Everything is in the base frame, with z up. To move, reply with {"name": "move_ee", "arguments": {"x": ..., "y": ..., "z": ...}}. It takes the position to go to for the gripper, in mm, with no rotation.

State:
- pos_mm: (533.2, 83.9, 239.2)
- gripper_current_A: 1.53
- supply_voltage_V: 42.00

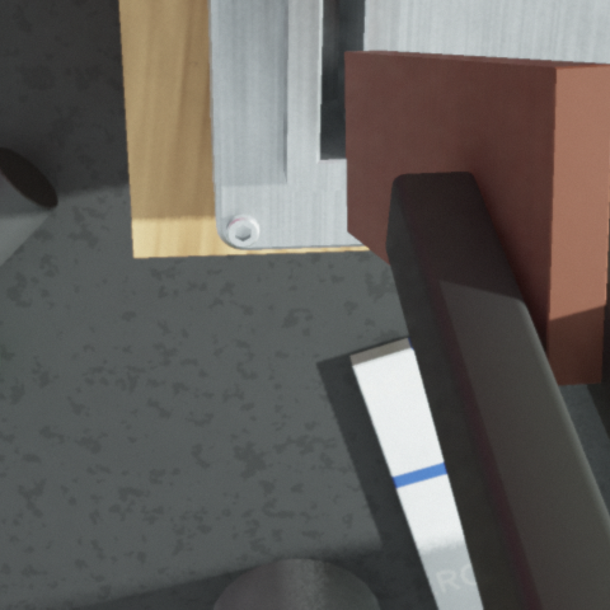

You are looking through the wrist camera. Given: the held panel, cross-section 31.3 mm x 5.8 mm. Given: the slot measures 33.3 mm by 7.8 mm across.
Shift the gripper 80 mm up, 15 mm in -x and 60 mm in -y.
{"name": "move_ee", "arguments": {"x": 518.2, "y": 23.9, "z": 319.2}}
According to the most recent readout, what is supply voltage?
42.00 V
